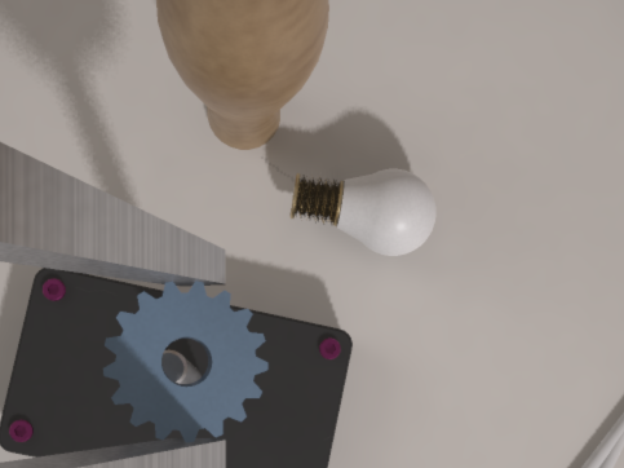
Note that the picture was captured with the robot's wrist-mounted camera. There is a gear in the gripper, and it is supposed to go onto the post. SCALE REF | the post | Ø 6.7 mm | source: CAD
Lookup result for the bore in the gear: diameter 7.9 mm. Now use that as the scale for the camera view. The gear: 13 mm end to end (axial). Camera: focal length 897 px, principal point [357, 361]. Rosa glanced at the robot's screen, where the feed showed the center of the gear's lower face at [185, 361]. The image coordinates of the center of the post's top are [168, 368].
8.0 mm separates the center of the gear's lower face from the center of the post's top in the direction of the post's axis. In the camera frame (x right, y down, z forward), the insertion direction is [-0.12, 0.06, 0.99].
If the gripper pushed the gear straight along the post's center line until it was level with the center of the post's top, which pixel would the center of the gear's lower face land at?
[188, 363]
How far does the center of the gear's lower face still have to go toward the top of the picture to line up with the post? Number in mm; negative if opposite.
-0.9
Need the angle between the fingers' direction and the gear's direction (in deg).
32°
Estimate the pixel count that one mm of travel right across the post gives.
5.7
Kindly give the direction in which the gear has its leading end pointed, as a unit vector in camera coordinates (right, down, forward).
[-0.21, -0.01, 0.98]
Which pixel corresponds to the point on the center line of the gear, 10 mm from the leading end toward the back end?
[186, 361]
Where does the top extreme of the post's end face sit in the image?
[168, 352]
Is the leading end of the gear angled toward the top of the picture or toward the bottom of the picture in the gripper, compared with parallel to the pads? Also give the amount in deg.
up, 1°
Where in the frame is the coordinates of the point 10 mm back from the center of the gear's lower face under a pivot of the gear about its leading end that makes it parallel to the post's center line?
[180, 357]
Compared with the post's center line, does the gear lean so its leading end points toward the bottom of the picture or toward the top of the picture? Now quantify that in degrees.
up, 4°
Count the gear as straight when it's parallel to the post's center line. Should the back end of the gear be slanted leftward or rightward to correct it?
It should be slanted leftward.
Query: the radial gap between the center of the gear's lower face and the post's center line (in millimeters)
3.6 mm
